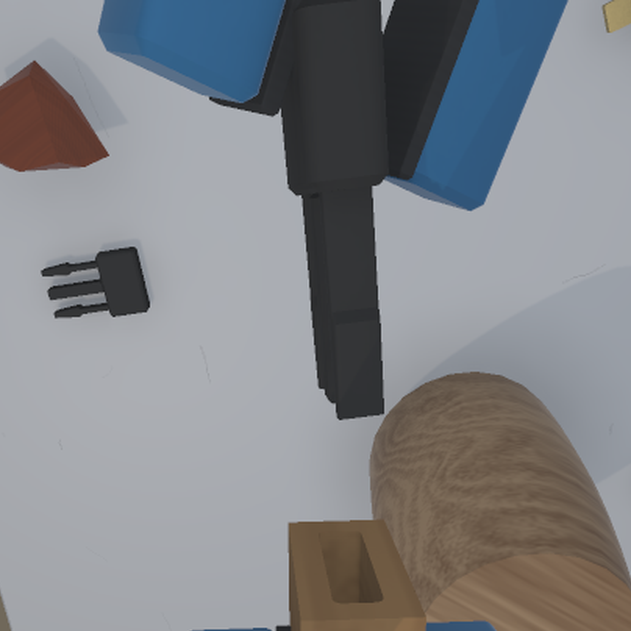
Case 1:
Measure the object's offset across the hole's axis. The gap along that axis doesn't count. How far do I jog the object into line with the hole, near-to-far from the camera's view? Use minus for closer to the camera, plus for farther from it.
-6.3 mm
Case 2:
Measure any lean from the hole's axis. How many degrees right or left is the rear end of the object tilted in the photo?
5.1° left.
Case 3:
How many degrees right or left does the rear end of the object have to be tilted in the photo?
5.1° right.
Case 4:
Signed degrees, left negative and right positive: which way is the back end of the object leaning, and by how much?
-5.1°
